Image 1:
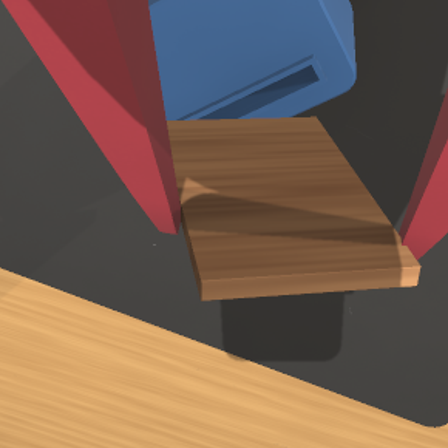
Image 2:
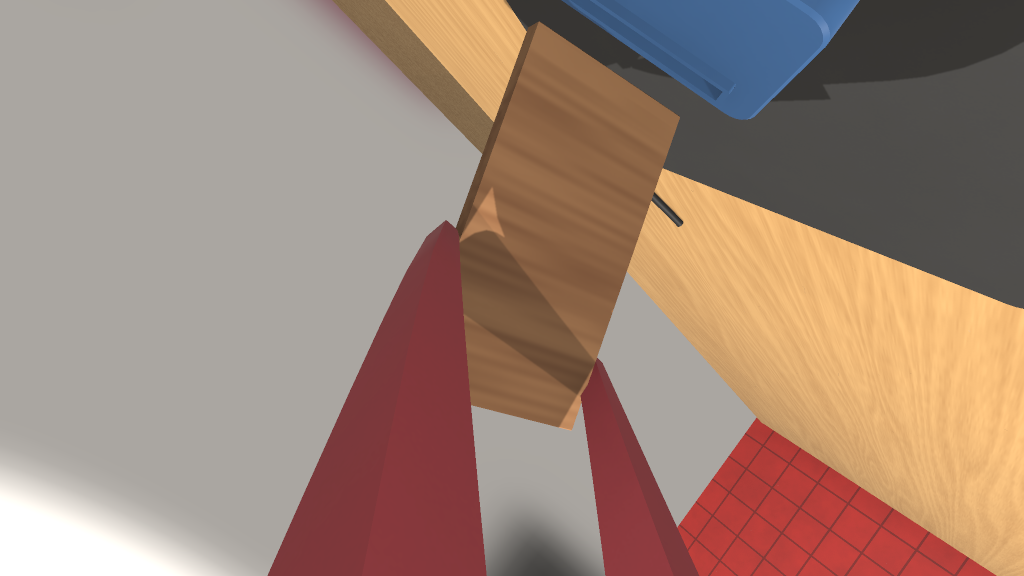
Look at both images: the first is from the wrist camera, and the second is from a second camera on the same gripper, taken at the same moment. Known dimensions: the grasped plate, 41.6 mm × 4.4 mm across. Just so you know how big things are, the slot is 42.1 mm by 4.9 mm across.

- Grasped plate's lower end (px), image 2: (609, 74)
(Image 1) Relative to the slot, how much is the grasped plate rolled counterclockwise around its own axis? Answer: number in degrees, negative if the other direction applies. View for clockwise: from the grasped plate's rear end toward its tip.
-32.2
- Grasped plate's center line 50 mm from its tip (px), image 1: (280, 214)
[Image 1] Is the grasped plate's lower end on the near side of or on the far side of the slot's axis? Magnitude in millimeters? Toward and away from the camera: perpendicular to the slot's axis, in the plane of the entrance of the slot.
Far side, 0.9 mm
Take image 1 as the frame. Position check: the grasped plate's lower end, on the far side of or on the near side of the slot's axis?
Far side
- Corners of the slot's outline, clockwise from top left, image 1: (175, 129), (311, 64), (319, 80), (185, 143)
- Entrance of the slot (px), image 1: (245, 105)
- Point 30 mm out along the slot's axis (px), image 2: (560, 150)
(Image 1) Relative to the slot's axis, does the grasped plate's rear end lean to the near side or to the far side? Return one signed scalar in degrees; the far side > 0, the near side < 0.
-10.7
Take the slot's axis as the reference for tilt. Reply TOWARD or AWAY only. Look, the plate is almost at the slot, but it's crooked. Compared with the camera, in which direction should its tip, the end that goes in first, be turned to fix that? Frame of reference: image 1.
TOWARD
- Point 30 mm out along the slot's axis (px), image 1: (236, 166)
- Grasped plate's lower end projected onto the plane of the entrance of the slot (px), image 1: (241, 107)
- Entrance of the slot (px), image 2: (640, 42)
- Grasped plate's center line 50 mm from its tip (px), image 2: (534, 286)
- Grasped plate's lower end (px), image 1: (238, 126)
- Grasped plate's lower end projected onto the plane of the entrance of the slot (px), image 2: (635, 39)
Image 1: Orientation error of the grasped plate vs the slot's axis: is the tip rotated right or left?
Left
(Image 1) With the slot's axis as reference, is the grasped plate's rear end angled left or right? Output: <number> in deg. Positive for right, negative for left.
13.4
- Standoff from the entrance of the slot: 9.9 mm
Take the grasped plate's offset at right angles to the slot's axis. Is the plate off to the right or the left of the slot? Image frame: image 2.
It's off to the left.
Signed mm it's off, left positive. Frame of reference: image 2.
1.3 mm
